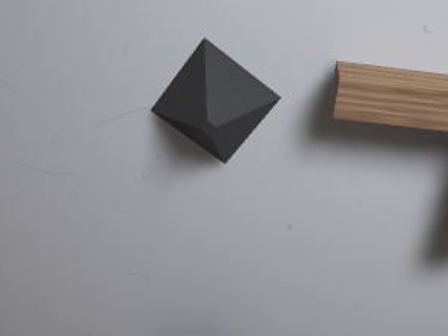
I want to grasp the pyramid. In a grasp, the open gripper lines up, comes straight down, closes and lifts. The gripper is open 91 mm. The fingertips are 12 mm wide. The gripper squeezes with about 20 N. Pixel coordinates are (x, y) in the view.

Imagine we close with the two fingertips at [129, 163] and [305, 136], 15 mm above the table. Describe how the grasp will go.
It slips out of the fingers as they lift.
